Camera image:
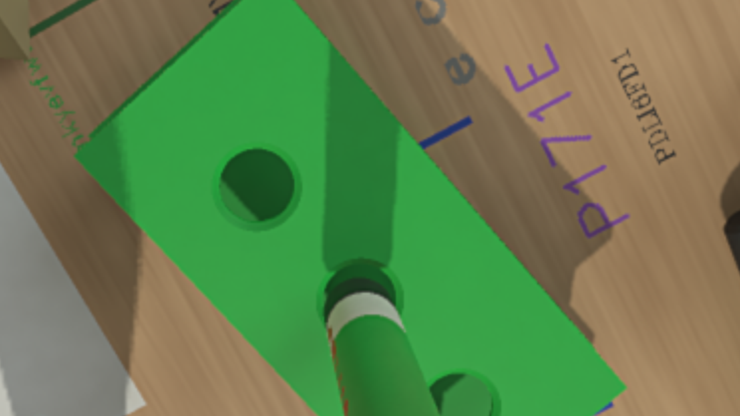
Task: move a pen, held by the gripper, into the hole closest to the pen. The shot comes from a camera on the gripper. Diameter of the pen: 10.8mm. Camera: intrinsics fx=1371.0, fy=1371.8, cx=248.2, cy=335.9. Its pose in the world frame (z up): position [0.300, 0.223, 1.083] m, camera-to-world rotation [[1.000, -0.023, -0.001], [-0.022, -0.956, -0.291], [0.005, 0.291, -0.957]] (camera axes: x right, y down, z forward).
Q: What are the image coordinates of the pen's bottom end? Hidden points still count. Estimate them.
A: (358, 310)
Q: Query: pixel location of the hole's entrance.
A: (360, 301)
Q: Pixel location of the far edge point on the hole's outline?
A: (370, 334)
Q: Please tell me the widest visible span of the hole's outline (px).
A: 74 px
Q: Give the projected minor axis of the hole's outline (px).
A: 70 px
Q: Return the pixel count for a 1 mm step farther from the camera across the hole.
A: 6.1
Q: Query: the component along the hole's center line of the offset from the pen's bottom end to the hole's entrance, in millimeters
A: 6.7 mm
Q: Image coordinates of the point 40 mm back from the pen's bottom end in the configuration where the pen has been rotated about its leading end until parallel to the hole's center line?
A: (384, 397)
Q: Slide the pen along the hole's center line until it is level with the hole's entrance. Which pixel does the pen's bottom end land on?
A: (354, 298)
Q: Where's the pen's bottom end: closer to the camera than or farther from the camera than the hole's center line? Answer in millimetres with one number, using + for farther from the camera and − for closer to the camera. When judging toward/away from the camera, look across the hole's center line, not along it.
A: -0.6
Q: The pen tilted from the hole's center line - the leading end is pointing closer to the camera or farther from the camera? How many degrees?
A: farther, 1.2°
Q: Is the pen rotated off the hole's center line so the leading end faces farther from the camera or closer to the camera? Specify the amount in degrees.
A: farther, 1.2°
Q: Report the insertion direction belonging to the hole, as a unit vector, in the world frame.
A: [0.00, 0.00, -1.00]
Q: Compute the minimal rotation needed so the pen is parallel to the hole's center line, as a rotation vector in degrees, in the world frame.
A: [1, 0, 0]
